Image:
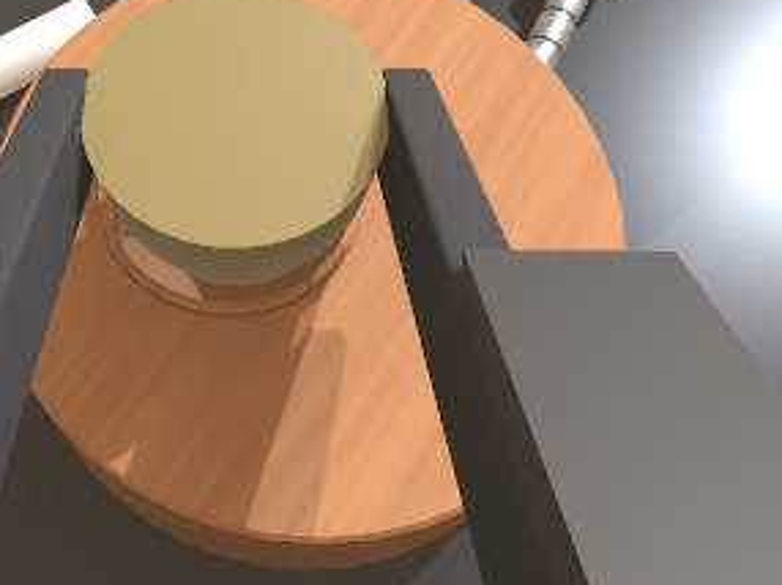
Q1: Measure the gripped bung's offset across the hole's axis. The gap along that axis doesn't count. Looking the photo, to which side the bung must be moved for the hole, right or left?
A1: Left

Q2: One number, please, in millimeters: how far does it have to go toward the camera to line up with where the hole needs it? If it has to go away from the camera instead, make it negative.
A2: -2 mm
